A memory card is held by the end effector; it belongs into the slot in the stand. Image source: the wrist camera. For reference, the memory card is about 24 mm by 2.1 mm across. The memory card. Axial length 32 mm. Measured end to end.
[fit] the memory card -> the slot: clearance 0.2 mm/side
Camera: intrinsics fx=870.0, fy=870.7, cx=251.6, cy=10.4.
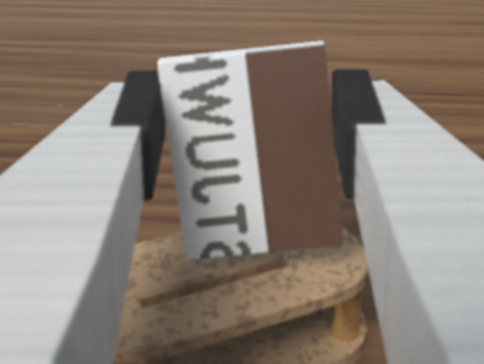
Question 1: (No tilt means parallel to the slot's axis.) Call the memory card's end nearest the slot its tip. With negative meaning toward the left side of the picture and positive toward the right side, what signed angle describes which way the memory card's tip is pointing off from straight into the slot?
+5.9°
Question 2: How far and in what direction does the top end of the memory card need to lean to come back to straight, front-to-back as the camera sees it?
2.6° toward the camera
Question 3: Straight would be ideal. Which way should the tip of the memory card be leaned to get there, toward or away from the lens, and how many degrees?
Away from the lens, 2.6°
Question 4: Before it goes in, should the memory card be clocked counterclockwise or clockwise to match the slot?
counterclockwise
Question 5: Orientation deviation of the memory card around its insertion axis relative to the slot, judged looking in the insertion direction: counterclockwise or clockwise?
clockwise
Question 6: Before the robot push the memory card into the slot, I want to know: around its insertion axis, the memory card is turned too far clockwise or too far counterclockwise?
Too far clockwise
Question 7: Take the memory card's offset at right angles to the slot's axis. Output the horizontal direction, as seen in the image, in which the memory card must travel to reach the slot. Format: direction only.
left
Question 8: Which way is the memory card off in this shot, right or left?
It's off to the right.
